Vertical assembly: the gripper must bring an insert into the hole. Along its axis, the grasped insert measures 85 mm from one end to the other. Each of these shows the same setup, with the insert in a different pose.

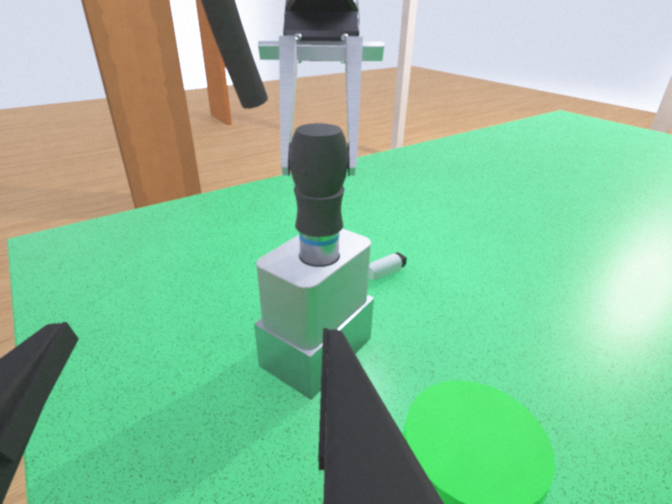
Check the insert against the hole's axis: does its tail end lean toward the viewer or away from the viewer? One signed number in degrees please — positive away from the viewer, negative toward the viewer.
0

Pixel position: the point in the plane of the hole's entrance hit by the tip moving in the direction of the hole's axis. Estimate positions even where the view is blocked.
[319, 255]

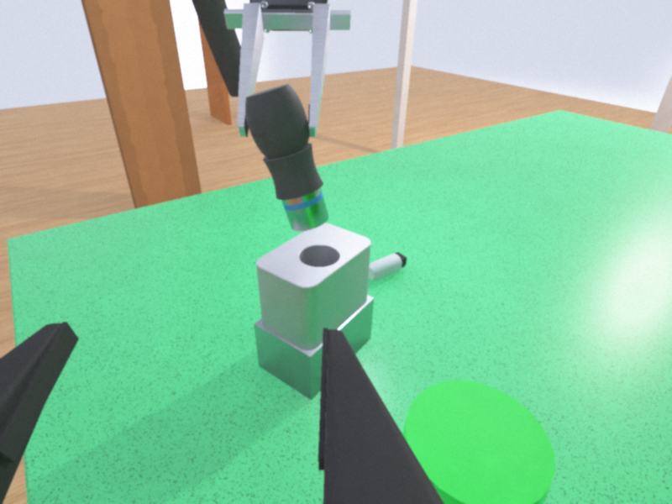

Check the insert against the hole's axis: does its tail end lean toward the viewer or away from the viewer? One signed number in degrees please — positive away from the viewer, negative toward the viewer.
7

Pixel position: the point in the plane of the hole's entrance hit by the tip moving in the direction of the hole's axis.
[310, 250]

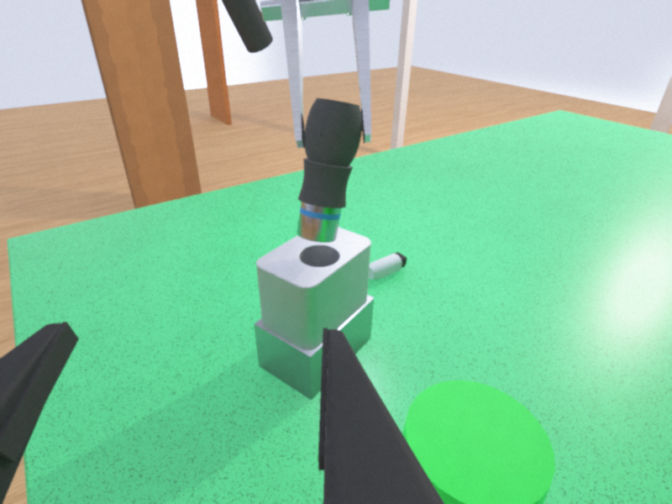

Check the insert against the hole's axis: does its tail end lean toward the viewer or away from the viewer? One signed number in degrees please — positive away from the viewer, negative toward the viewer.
15

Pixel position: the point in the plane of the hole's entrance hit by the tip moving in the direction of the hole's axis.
[316, 255]

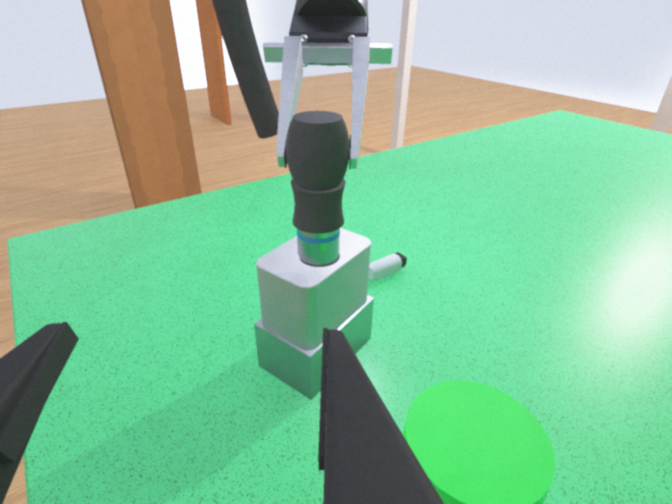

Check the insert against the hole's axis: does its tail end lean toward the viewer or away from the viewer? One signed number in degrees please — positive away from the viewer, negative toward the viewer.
0

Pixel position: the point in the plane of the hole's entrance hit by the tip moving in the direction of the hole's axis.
[318, 268]

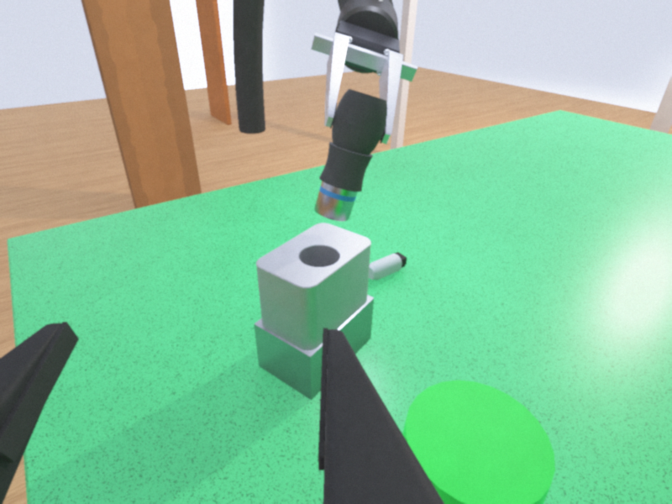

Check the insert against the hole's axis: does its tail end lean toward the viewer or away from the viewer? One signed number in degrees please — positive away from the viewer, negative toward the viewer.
11

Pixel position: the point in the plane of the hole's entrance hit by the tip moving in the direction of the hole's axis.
[331, 231]

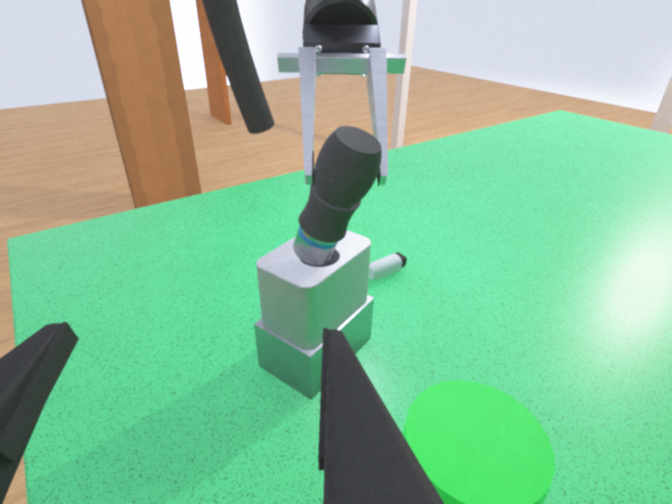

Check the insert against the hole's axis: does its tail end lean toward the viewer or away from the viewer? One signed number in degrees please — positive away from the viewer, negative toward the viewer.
-12

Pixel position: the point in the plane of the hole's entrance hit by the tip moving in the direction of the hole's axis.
[311, 259]

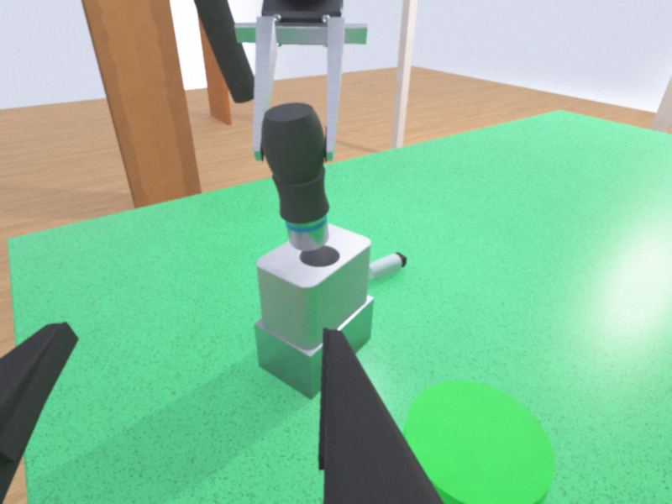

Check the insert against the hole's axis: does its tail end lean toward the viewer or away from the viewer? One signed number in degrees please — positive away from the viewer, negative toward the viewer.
-7

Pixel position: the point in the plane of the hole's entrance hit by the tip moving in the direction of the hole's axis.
[309, 256]

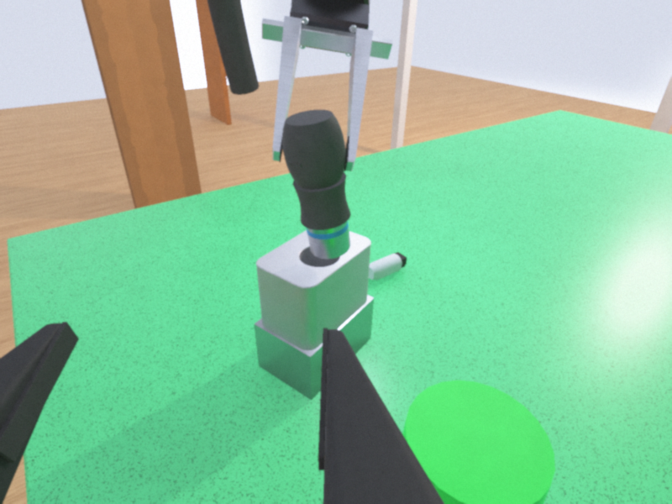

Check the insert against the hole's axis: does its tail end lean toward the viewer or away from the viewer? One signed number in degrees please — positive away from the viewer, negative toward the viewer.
-2

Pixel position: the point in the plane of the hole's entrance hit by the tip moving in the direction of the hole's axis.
[330, 261]
